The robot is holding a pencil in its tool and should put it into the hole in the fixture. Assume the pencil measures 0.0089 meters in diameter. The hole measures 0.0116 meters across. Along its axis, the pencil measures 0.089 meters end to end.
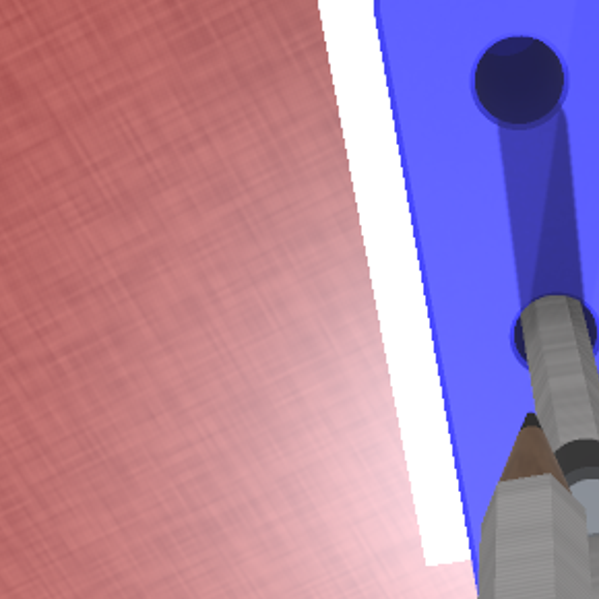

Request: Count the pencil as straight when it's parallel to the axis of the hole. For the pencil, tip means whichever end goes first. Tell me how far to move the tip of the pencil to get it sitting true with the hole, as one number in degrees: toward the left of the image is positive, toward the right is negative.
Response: 4°
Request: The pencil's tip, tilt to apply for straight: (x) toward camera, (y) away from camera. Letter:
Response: y
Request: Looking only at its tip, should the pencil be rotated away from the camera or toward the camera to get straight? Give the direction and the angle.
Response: Away from the camera, 2°
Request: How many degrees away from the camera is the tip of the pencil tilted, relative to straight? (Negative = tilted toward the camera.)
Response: -2°
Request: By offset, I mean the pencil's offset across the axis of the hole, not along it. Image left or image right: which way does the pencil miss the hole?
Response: Image left
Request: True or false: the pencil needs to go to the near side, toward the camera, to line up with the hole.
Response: True
